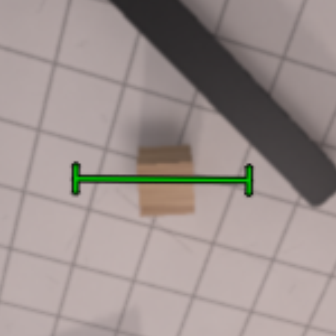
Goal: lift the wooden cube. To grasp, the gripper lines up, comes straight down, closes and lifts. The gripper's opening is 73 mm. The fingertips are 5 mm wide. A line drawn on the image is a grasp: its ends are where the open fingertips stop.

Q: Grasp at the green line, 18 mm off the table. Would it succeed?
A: Yes
